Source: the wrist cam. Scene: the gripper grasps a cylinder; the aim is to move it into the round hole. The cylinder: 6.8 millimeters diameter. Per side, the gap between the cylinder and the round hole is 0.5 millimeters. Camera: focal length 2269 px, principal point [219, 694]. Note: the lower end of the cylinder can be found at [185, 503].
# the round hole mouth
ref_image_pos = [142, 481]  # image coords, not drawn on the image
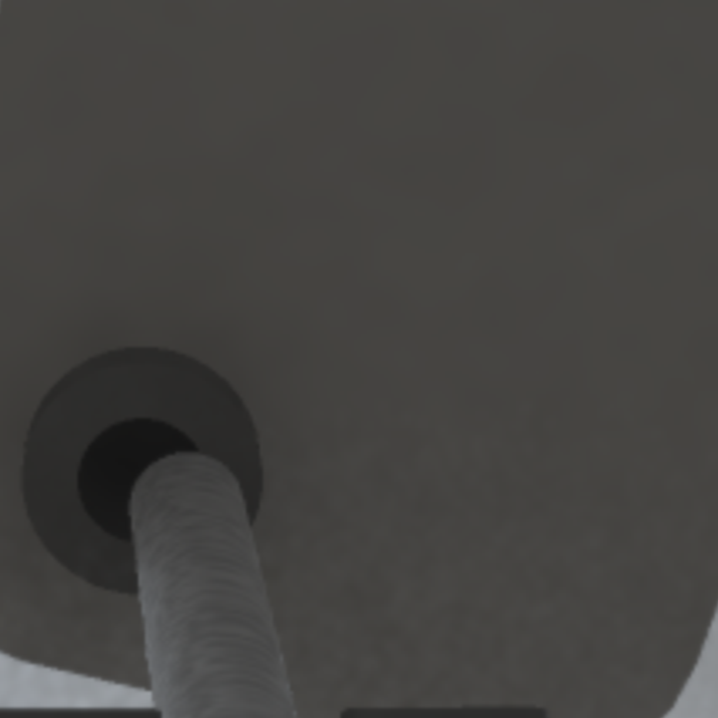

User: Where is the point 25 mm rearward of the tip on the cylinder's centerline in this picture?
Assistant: [217, 676]
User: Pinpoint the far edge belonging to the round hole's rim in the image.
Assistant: [143, 543]
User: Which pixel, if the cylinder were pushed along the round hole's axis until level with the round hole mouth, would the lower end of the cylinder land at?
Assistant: [185, 501]
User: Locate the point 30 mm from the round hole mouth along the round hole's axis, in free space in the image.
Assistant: [140, 659]
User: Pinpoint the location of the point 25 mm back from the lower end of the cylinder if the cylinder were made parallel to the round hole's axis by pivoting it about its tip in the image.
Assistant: [193, 649]
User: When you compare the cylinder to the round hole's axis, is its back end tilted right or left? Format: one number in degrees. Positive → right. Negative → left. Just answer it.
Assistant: 2.8
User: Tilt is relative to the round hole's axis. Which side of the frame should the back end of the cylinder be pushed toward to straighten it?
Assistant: Left
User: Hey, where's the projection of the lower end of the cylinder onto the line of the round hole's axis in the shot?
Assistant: [142, 483]
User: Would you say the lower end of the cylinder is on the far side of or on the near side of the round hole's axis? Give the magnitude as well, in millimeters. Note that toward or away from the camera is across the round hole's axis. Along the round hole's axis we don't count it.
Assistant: far side, 1.3 mm
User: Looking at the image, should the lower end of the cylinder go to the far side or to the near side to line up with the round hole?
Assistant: near side
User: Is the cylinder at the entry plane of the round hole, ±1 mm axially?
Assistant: yes
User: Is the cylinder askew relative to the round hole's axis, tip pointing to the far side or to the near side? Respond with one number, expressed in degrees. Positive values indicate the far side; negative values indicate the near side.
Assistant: -3.5
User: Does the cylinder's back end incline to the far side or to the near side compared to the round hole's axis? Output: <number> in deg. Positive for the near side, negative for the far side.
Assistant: -3.5
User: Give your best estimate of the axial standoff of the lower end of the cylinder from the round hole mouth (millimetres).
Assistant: 0.4 mm
